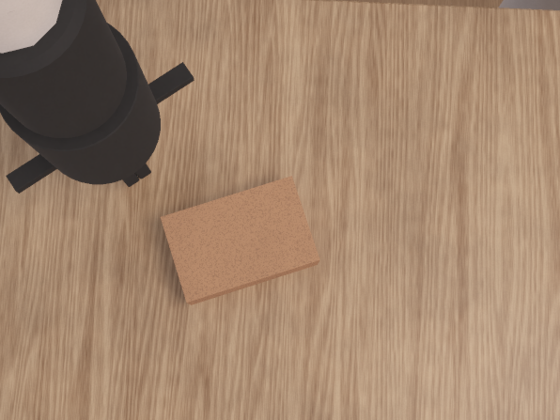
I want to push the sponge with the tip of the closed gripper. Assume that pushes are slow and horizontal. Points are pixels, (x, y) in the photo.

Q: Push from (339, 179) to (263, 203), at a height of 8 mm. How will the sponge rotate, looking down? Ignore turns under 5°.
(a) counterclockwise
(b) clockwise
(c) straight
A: a

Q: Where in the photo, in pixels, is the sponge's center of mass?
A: (240, 241)
